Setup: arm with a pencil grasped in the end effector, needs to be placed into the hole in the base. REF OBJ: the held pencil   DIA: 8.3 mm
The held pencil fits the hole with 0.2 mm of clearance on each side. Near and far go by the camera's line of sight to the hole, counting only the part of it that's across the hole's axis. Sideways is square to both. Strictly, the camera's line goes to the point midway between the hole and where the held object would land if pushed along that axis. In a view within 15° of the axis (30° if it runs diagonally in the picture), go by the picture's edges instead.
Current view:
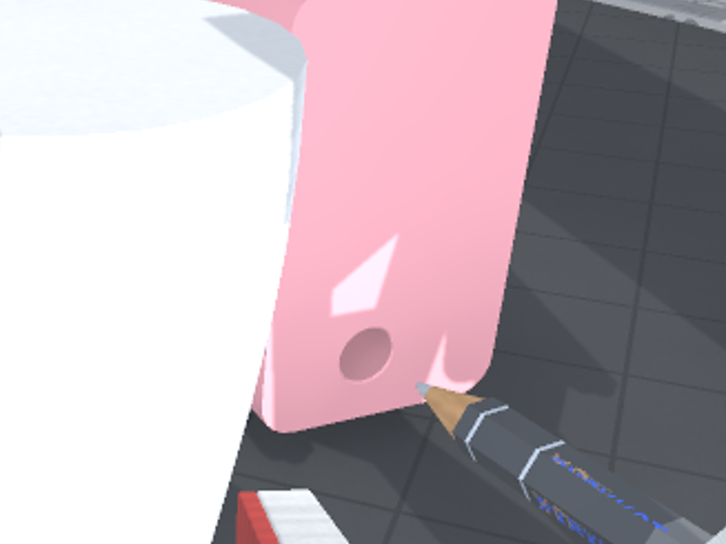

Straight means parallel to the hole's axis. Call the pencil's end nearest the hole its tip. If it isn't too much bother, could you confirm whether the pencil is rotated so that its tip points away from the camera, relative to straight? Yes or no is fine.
No
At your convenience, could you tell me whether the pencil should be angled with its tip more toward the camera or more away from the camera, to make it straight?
Away
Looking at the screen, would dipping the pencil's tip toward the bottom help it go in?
No
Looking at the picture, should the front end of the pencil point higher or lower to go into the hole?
higher
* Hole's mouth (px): (366, 355)
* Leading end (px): (417, 384)
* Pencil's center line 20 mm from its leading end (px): (520, 453)
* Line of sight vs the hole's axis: 44°
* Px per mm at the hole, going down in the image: 6.9
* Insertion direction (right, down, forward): [-0.35, -0.48, 0.81]
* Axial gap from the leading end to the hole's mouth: 0.0119 m
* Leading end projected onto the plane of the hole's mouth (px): (371, 346)
